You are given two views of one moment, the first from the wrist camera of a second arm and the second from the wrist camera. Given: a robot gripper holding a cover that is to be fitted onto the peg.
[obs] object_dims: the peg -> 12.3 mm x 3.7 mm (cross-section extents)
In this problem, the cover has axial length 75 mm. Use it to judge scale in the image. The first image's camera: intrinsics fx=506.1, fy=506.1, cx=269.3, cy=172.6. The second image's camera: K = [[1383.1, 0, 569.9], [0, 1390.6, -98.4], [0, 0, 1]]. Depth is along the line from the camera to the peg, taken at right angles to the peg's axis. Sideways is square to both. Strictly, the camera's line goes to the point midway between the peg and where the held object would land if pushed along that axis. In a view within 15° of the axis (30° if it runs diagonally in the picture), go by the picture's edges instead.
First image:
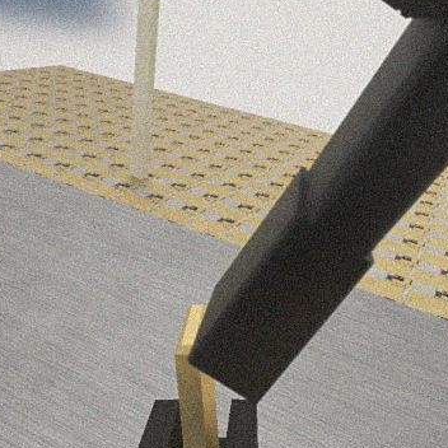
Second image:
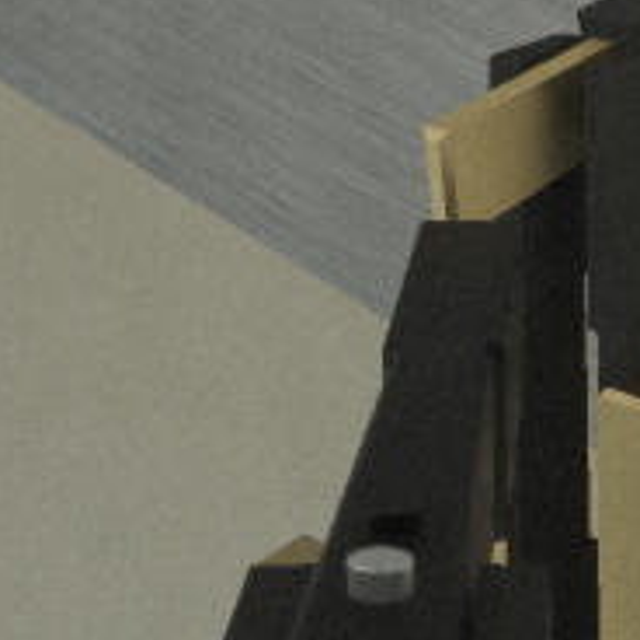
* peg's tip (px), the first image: (192, 323)
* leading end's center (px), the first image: (233, 339)
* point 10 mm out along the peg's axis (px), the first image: (188, 269)
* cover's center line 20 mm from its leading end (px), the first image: (315, 231)
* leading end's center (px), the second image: (471, 306)
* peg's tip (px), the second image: (436, 186)
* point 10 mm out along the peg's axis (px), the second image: (371, 224)
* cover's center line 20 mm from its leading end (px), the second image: (450, 417)
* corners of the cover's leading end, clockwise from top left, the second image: (419, 218), (522, 220), (523, 391), (422, 389)
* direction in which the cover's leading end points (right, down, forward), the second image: [0.03, -0.21, 0.98]
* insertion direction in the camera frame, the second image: [0.59, -0.22, 0.78]
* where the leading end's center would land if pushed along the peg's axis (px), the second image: (500, 286)
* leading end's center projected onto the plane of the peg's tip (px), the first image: (234, 366)
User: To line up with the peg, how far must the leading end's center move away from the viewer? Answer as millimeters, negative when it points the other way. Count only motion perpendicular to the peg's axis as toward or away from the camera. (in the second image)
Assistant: 1
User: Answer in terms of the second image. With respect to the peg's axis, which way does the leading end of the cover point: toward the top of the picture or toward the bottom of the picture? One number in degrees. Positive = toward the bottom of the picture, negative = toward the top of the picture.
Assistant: -18
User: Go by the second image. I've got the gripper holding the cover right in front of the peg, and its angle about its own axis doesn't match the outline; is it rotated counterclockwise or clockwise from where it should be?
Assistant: It's rotated 5° clockwise from where it should be.
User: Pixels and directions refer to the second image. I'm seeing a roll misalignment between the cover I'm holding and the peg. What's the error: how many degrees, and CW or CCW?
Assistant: 5° CW
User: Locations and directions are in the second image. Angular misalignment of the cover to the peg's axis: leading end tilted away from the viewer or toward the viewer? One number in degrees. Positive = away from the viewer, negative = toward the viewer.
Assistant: 30
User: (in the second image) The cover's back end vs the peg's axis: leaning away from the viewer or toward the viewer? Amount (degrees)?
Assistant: toward, 30°
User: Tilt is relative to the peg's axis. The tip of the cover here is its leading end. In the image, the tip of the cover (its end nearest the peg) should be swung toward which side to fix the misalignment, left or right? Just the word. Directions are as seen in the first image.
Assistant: right
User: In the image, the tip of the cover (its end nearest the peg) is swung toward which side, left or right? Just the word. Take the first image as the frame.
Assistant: left
